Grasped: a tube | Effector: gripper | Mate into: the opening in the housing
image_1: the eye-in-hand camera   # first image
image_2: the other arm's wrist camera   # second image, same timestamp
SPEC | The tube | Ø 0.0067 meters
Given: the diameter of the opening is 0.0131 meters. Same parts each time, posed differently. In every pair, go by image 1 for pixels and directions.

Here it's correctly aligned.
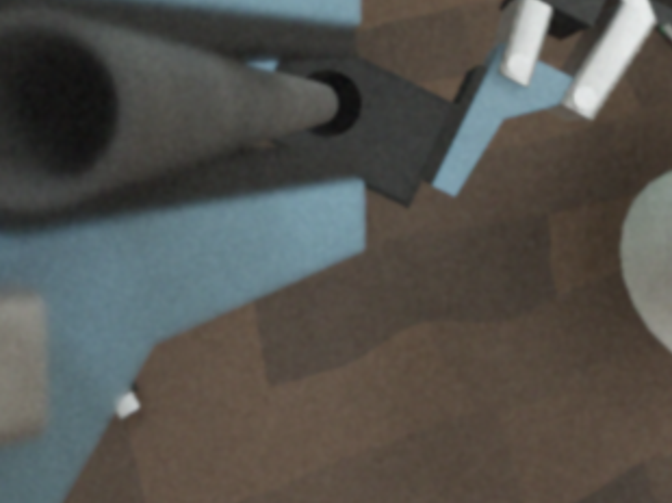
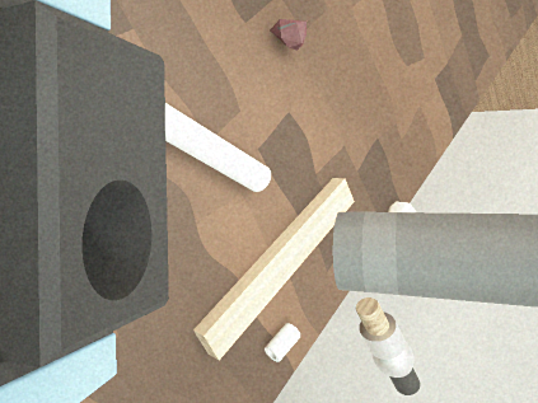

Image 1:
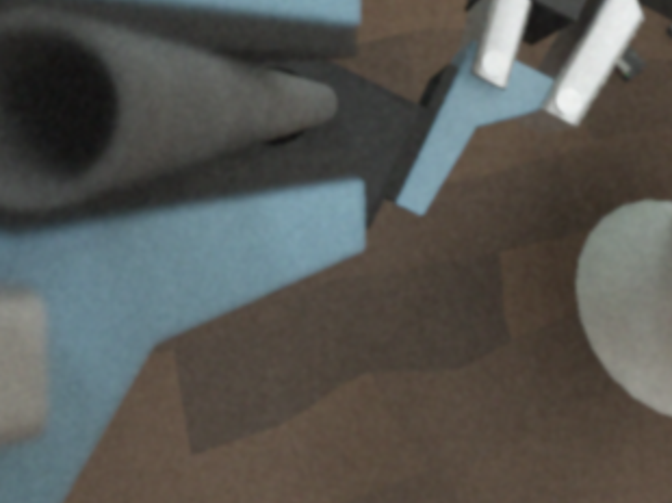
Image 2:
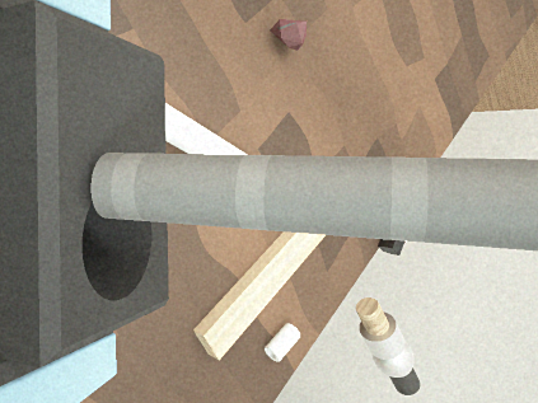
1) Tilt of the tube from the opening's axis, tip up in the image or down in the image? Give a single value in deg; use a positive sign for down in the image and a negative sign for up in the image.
-4
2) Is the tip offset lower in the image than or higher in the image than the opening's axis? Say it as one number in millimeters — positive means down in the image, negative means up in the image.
-0.4
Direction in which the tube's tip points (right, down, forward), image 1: [-0.11, 0.00, 0.99]

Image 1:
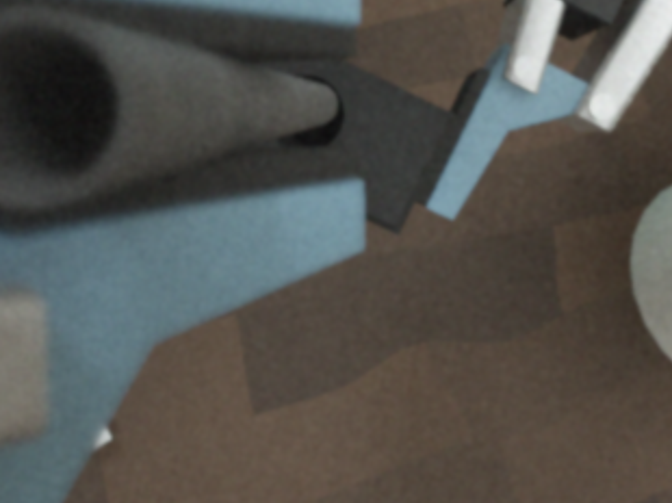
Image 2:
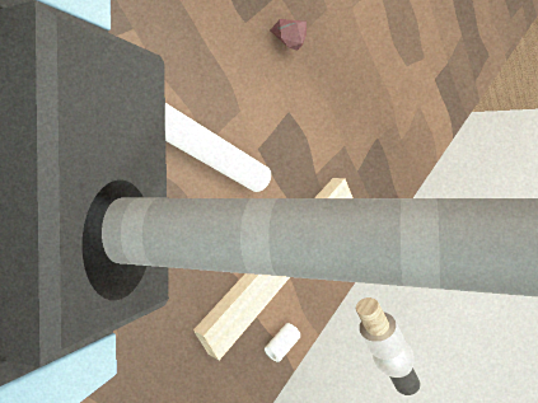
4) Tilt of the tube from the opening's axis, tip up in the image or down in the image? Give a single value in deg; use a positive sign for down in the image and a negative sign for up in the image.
0
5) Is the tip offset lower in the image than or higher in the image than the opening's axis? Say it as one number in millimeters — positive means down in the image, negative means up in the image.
-1.5
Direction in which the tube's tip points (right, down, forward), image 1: [-0.11, 0.00, 0.99]
